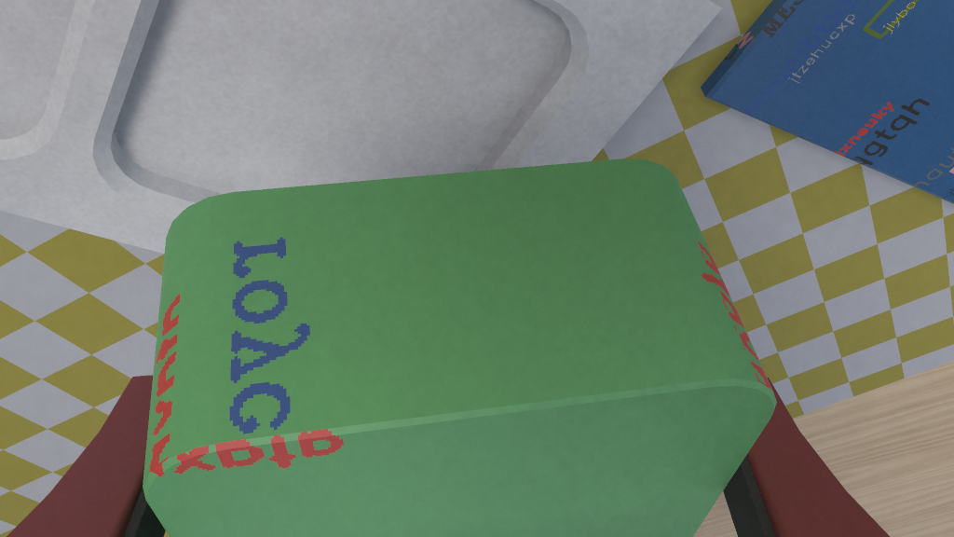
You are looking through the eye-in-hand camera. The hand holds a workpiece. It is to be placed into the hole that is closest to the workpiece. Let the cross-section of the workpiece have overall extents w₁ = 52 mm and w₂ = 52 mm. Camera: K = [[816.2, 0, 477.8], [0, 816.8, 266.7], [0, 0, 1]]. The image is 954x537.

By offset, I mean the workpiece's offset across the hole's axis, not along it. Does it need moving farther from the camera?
No.

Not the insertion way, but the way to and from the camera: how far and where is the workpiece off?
5.4 mm too far from the camera

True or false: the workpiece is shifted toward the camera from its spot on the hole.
False

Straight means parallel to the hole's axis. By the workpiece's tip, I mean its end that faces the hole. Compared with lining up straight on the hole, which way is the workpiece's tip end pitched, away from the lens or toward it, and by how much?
Toward the lens, 3°

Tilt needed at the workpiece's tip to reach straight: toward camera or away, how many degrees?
Away, 3°

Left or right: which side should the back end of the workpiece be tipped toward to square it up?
Left

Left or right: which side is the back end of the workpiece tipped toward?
Right

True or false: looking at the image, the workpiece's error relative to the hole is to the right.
True

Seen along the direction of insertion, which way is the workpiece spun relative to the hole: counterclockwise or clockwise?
It's spun counterclockwise.
